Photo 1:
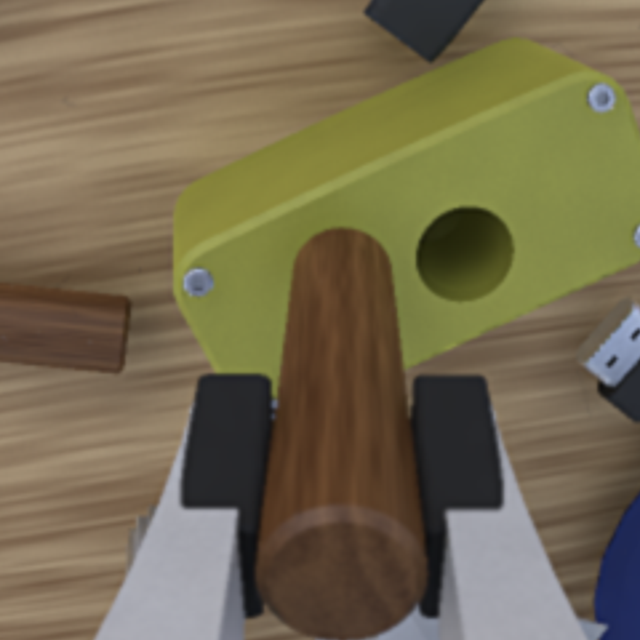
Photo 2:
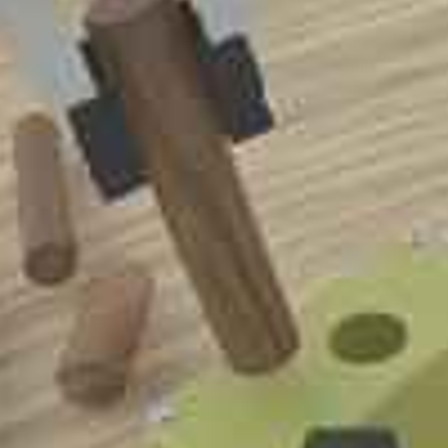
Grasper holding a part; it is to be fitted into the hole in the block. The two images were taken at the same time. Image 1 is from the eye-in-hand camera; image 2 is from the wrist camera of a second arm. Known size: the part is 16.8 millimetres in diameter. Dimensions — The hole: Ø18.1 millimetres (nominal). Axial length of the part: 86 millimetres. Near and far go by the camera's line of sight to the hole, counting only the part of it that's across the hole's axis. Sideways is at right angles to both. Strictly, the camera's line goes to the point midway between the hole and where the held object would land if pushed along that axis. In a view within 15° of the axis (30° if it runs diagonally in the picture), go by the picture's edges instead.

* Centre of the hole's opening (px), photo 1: (465, 254)
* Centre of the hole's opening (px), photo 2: (367, 337)
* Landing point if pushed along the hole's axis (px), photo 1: (337, 261)
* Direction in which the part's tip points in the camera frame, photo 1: [0.01, -0.48, 0.88]
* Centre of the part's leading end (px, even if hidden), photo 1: (342, 272)
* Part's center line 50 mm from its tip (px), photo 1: (342, 409)
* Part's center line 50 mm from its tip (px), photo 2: (188, 163)
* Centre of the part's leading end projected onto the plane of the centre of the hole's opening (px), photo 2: (268, 371)
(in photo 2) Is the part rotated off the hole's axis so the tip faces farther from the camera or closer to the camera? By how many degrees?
Farther, 2°
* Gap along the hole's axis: 5.5 mm
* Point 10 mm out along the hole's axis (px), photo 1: (480, 274)
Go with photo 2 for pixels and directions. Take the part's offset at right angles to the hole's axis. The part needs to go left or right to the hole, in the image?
Right
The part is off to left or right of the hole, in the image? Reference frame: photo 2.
Left
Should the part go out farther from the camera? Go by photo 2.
Yes
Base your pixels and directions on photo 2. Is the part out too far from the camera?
No
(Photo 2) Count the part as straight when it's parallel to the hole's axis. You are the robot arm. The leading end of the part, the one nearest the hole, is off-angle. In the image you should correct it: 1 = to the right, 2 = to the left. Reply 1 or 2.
2
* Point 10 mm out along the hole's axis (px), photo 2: (362, 301)
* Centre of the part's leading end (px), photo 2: (264, 351)
